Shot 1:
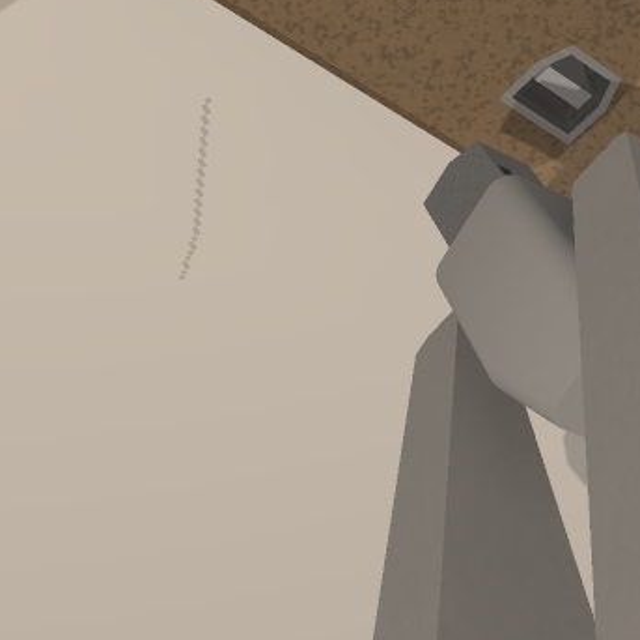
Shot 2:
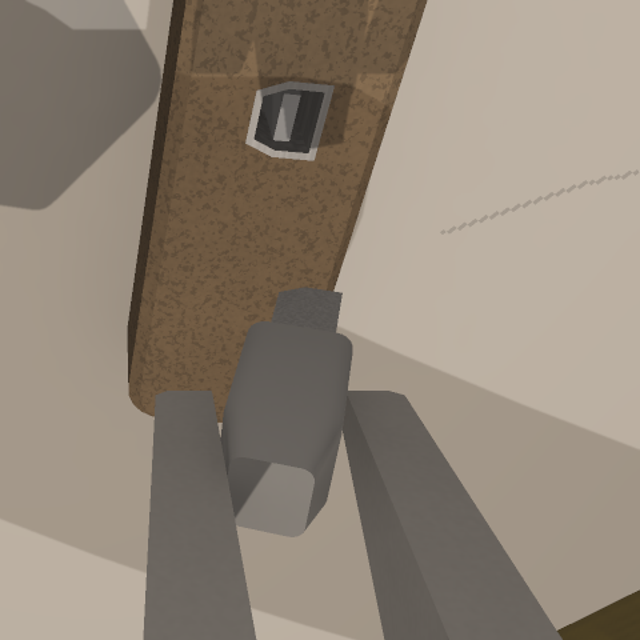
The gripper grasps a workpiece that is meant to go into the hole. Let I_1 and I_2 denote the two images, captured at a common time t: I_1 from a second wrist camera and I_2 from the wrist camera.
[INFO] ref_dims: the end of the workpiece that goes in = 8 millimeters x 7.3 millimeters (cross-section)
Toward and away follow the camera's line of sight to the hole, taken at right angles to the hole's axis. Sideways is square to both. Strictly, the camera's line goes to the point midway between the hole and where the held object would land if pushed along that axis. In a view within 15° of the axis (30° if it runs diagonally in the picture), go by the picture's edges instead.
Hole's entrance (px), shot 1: [565, 92]
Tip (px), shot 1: [479, 185]
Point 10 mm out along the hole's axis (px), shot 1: [580, 149]
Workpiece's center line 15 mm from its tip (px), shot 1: [538, 268]
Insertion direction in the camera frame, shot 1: [0.00, -0.67, 0.74]
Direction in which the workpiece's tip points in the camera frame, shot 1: [-0.19, -0.48, 0.85]
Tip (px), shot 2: [306, 315]
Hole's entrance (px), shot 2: [287, 120]
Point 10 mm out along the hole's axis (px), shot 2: [299, 156]
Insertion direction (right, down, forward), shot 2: [0.00, -0.67, 0.75]
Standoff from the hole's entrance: 23.6 mm
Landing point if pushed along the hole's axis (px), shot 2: [279, 215]
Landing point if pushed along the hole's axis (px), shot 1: [455, 40]
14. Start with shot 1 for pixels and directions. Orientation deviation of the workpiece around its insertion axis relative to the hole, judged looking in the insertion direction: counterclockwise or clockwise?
counterclockwise
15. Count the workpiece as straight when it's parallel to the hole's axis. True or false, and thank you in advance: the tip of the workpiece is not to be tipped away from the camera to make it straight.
True
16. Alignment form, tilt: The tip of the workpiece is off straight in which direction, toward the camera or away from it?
The tip is off straight by 9° away from the camera.
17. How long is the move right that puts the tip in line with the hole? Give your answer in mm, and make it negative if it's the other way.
10.0
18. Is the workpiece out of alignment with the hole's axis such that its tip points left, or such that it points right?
Left
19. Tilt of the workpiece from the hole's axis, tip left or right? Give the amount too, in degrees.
14 deg left
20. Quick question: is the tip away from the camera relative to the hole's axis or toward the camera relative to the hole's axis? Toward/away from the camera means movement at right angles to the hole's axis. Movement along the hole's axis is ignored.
Toward
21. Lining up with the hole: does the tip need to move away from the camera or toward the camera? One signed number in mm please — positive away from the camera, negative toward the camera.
9.8
